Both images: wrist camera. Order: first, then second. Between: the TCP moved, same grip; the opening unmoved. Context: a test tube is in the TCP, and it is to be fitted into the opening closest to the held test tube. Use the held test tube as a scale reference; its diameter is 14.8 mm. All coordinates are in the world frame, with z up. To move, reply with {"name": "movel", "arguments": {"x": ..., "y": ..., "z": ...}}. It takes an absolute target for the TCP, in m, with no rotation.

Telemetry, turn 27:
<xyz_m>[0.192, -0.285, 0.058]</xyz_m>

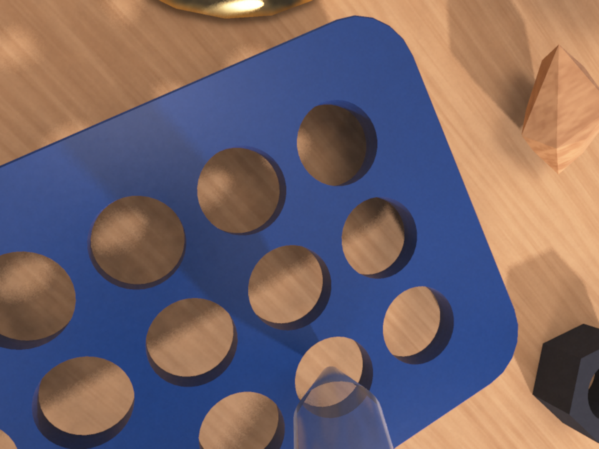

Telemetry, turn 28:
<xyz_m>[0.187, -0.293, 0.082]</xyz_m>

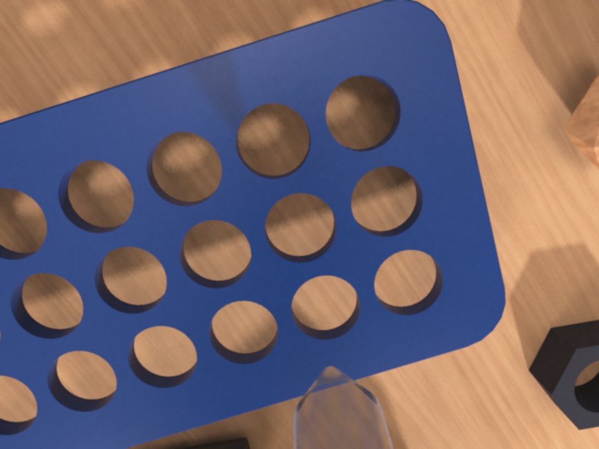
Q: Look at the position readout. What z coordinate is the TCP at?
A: 0.082 m
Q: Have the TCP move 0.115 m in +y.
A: {"name": "movel", "arguments": {"x": 0.187, "y": -0.178, "z": 0.082}}
